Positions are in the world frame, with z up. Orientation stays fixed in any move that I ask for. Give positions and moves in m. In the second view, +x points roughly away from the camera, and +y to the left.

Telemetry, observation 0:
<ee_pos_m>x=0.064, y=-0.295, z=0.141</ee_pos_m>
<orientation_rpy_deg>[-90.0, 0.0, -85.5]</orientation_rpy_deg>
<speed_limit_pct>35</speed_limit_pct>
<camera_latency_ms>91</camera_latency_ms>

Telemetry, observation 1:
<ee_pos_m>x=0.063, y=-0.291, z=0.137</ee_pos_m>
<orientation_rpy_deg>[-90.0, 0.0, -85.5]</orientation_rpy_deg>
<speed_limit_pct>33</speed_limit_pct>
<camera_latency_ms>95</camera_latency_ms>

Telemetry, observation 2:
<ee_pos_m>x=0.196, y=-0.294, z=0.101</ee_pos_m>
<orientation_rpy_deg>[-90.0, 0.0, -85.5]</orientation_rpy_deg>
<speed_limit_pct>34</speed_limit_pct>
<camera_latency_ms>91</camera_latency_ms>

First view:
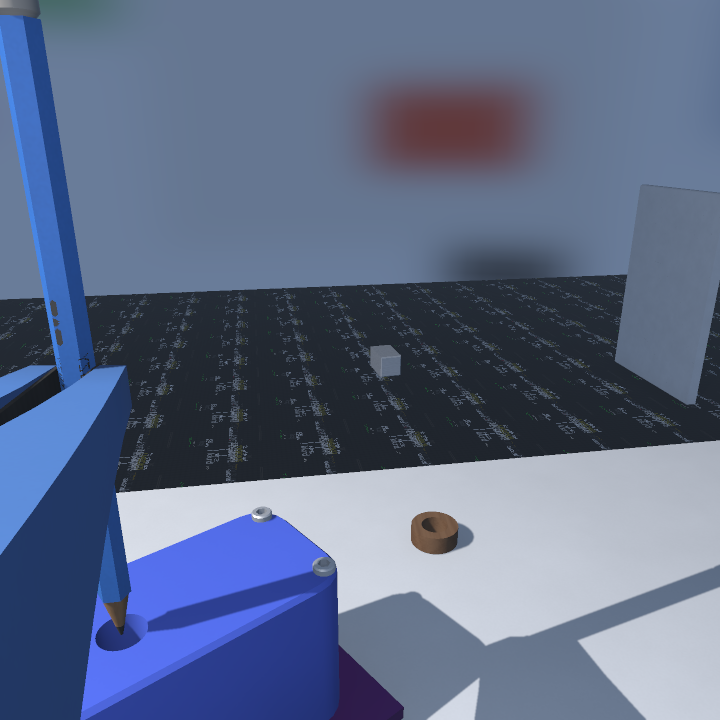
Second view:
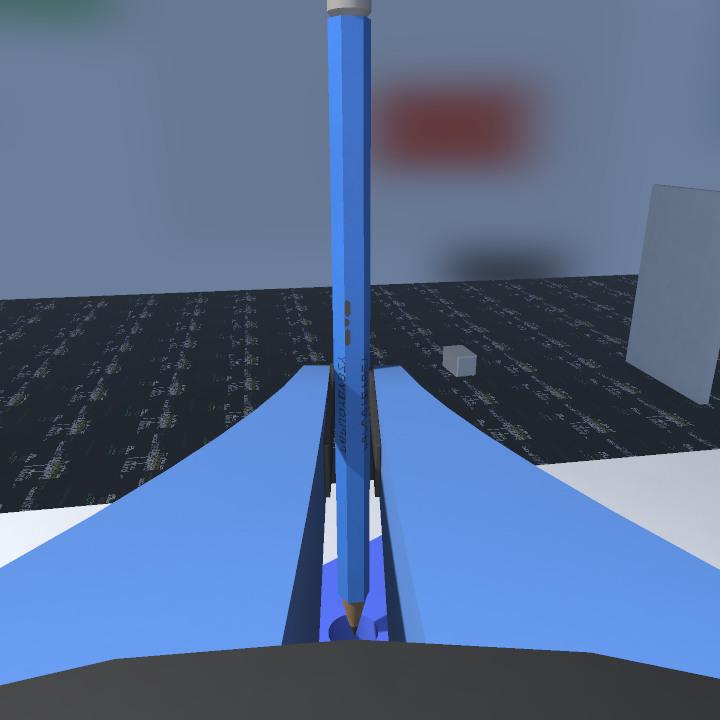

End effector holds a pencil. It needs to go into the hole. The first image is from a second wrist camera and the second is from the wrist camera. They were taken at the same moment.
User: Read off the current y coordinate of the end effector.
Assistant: -0.294 m
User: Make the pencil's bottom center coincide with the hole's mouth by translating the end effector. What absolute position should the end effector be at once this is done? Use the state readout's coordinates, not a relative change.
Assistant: x=0.197, y=-0.294, z=0.101
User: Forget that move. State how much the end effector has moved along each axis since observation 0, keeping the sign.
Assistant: x=0.132, y=0.001, z=-0.040
